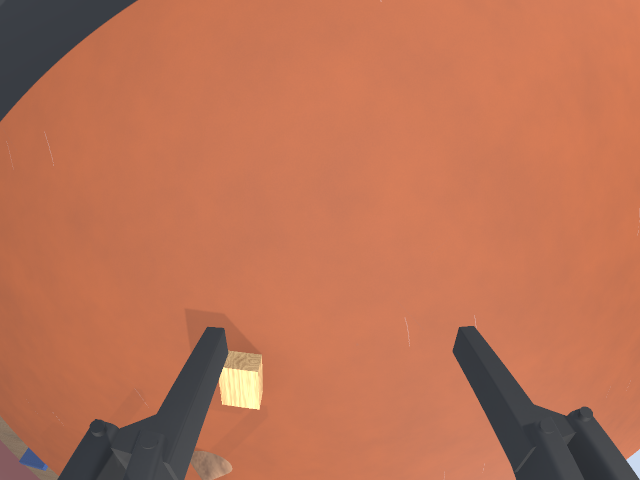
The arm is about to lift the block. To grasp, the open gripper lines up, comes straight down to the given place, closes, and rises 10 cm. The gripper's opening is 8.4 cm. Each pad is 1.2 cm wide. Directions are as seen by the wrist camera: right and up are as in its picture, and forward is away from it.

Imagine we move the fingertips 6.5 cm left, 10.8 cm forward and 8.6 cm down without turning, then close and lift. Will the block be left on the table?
No.
